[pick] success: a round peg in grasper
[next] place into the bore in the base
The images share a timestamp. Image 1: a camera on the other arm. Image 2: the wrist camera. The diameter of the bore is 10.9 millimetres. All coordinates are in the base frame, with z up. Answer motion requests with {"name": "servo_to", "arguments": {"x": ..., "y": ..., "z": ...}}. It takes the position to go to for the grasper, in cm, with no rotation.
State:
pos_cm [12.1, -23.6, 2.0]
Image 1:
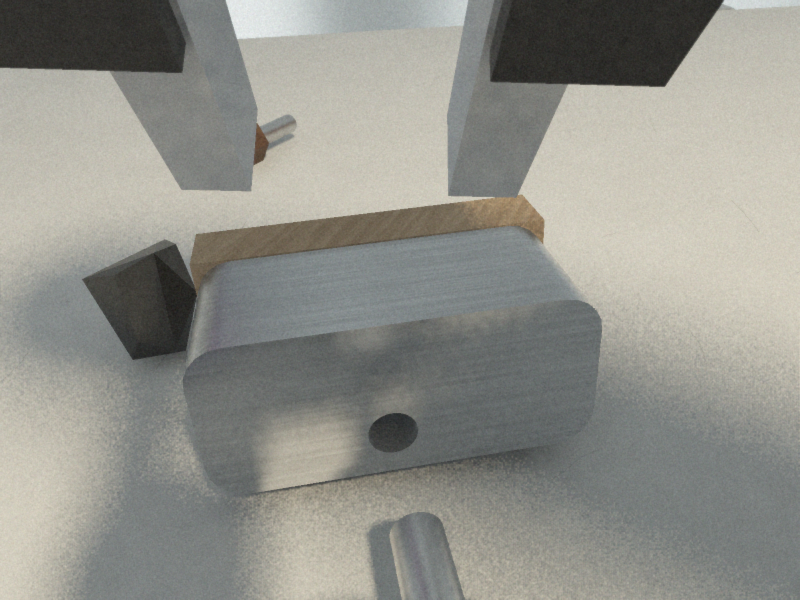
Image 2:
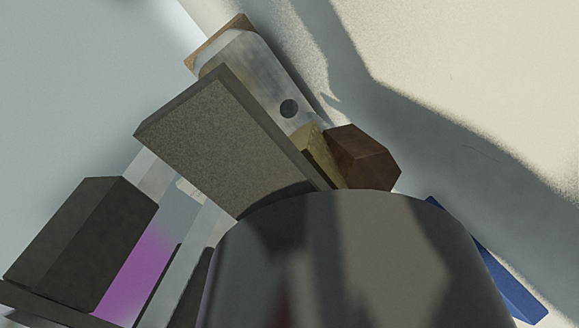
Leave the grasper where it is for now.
{"name": "servo_to", "arguments": {"x": 12.1, "y": -23.6, "z": 2.0}}
